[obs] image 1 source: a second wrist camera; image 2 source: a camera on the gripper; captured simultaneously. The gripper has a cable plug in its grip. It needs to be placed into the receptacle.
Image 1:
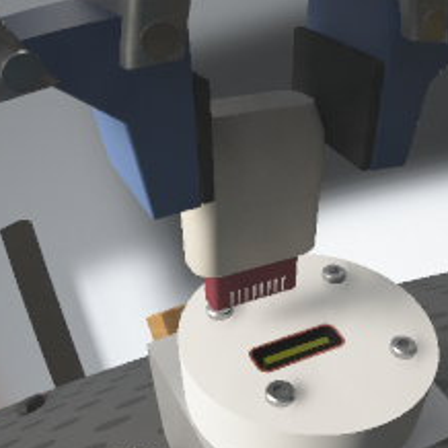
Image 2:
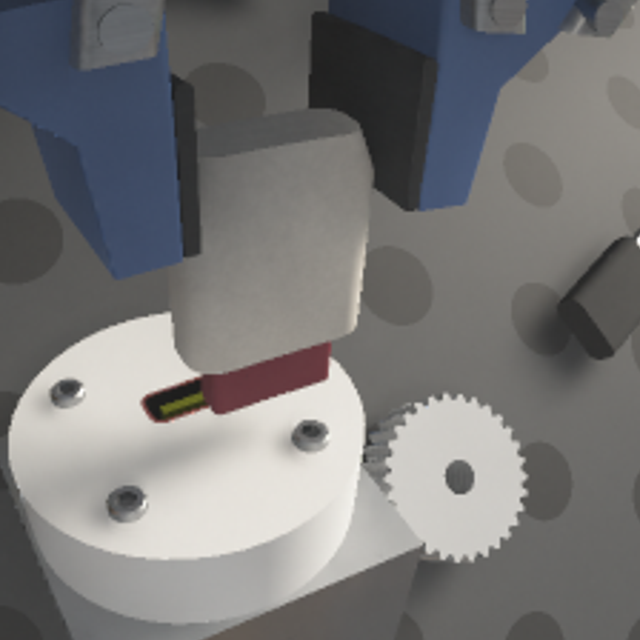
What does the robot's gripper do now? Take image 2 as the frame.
Move the cable plug 9.1 mm left and 8.0 mm away from the camera. Then push it straight in.
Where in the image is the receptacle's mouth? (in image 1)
(297, 346)
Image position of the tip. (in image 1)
(251, 292)
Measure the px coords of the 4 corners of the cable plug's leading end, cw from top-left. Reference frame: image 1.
(203, 297), (284, 273), (298, 288), (214, 313)
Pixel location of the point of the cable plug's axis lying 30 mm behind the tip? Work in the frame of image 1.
(251, 155)
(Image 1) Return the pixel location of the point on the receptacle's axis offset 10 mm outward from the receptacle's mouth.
(301, 309)
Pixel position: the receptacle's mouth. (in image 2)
(204, 391)
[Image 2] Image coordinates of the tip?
(266, 386)
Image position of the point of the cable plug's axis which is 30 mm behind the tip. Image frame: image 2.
(269, 203)
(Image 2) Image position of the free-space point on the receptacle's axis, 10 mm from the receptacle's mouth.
(201, 341)
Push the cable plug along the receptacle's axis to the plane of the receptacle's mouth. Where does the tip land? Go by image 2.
(265, 425)
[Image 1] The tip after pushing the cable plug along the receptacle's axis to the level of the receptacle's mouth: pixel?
(251, 320)
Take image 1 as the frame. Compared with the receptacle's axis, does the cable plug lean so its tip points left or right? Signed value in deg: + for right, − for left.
0
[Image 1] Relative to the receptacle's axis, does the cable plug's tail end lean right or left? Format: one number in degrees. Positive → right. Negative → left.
0
